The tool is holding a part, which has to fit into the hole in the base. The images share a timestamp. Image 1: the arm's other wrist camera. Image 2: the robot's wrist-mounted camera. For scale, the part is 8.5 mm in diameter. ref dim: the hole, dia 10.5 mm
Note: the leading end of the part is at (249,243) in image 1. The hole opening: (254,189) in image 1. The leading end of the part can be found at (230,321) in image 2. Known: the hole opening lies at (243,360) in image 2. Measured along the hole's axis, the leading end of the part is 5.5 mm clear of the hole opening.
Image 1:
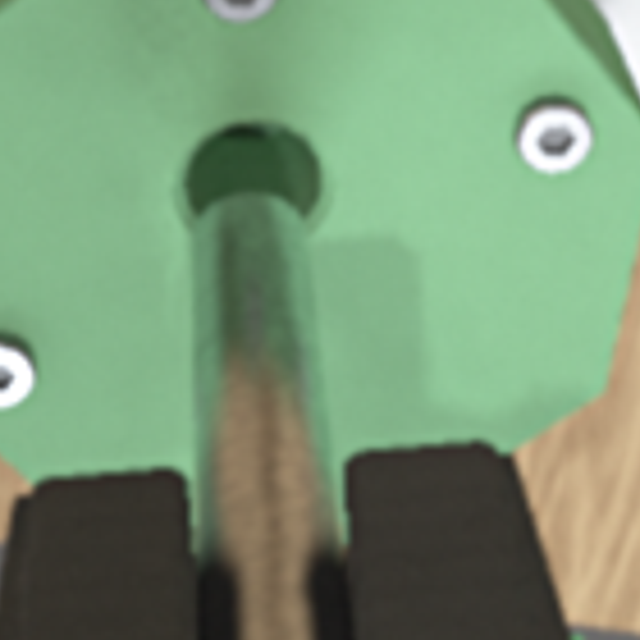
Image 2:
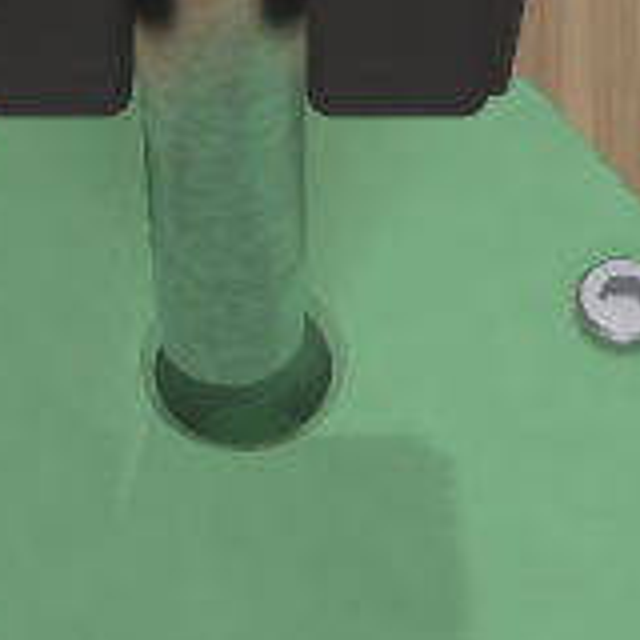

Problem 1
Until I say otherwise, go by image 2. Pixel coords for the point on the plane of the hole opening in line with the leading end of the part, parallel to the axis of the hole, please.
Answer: (232,370)
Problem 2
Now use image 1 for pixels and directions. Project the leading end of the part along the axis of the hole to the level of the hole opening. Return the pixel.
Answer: (246,197)
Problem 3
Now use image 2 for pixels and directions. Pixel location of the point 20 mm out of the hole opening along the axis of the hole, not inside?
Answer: (236,169)
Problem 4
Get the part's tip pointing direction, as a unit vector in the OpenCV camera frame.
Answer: [0.00, 0.56, 0.83]
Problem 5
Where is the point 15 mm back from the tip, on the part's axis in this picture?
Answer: (225,174)
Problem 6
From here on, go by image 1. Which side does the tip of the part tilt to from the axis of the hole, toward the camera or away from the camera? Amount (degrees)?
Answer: 0°
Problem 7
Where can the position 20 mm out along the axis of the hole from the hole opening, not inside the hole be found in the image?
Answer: (266,371)
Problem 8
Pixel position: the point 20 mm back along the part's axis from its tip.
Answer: (262,442)
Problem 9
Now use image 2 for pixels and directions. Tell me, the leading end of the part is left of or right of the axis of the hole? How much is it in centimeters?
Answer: 0.06 cm left
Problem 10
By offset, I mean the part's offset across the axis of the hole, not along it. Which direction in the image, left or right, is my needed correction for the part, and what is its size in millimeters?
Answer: Right, 0.6 mm
